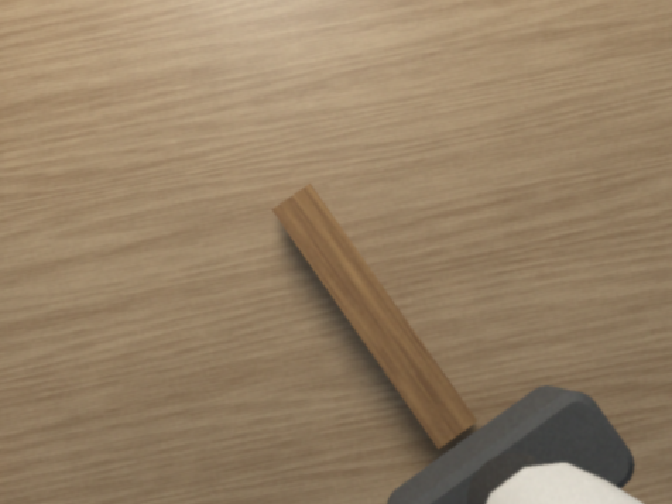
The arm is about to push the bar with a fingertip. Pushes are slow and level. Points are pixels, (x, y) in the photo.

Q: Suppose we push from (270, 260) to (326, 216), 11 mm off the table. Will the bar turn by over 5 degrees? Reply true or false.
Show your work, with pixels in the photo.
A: In the photo, it goes mostly right.
The center of mass is at (373, 314).
The push's line passes above the center of mass.
Pushing right, above the center of mass, turns it clockwise.
Answer: true
